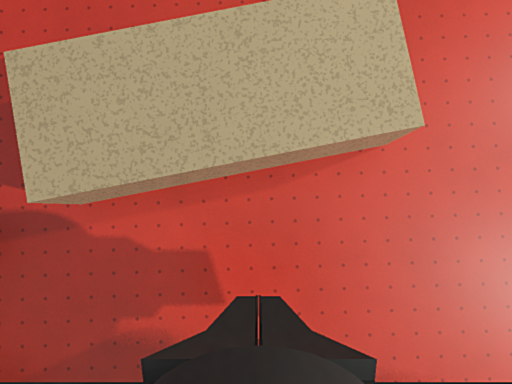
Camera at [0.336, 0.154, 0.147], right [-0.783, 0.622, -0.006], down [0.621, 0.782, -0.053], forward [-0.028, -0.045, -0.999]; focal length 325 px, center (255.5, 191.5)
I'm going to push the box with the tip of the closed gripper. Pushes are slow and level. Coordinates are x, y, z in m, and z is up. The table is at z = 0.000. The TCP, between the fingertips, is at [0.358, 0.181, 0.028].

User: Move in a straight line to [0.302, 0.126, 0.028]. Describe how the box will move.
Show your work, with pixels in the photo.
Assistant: The push goes from [258, 306] to [282, 95].
In the photo, it goes mostly up.
The center of mass is at [218, 104]. Projected to the push's height, it's at [214, 95].
The push's line passes right of the center of mass.
Pushing up, right of the center of mass, turns it counterclockwise.
Answer: It slides, and turns counterclockwise by about 20° (seen from above).

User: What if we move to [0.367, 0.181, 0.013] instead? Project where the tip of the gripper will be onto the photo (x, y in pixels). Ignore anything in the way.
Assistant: [241, 309]

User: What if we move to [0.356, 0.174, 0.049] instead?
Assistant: [245, 303]

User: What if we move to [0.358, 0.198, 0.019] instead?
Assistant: [284, 333]

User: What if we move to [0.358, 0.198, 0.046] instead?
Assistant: [292, 370]
